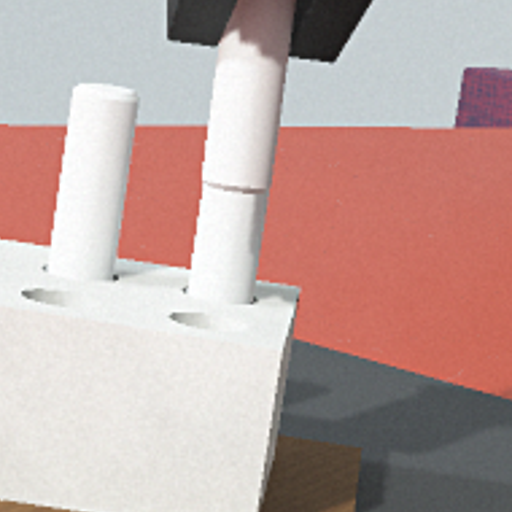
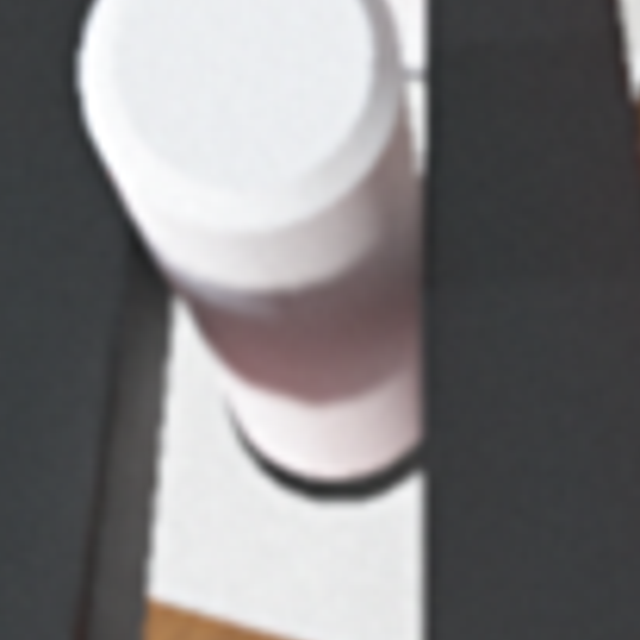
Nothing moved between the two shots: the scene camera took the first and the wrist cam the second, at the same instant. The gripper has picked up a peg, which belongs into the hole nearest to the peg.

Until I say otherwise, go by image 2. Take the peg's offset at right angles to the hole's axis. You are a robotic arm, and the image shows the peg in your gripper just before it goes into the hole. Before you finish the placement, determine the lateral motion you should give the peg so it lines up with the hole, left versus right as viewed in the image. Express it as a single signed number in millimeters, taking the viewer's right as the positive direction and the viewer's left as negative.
-0.9 mm
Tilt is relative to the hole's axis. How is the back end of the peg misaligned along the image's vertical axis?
Tilted up
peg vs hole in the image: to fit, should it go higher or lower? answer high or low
high
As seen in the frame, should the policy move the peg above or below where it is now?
Above
